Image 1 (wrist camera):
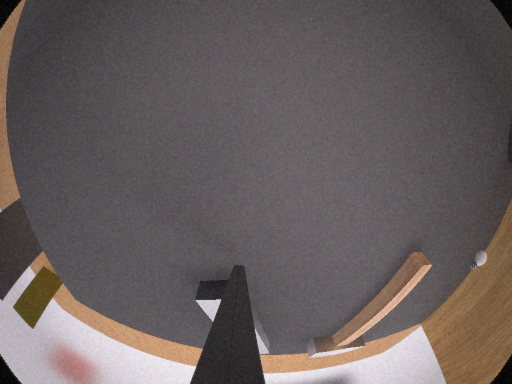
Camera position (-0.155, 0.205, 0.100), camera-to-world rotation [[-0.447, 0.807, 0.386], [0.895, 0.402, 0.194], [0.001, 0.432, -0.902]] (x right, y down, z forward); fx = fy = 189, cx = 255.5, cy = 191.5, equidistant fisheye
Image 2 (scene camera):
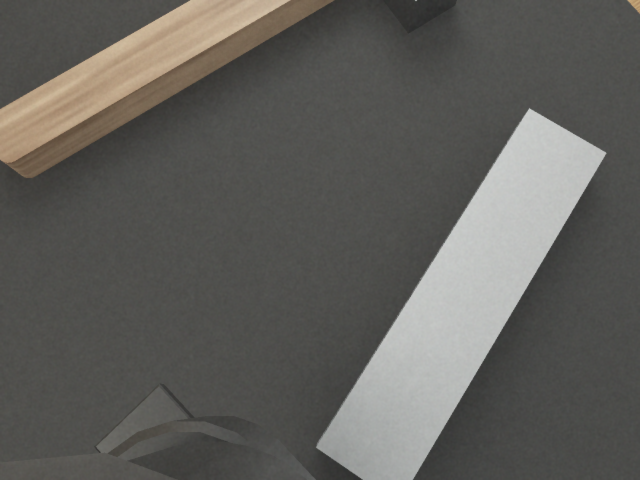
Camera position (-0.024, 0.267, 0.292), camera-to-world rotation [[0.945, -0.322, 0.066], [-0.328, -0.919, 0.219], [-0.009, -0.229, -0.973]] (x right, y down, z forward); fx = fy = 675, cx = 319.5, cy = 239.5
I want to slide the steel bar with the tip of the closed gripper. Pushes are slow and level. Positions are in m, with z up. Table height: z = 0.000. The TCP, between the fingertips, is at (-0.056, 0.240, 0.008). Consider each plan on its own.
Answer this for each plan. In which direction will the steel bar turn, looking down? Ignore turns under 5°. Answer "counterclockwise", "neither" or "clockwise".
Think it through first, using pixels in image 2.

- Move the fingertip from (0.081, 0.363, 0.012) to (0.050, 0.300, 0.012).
Center of mass: (463, 296)
Path: (477, 109) to (466, 261)
The line of the push goes through the center of mass.
The fingertip meets that side 64° from head-on, so it slides along it, and the force ends up left of the center of mass.
That turns it clockwise.
Answer: clockwise

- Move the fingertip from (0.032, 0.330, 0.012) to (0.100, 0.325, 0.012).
Center of mass: (463, 296)
Path: (400, 212) to (551, 171)
Looking along the push, its line passes 0.042 m left of the center of mass.
Pushing on the left turns it clockwise.
Answer: clockwise

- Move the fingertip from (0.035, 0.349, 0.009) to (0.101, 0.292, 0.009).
Center of mass: (463, 296)
Path: (390, 171) to (582, 242)
Looking along the push, its line passes 0.041 m left of the center of mass.
Pushing on the left turns it clockwise.
Answer: clockwise
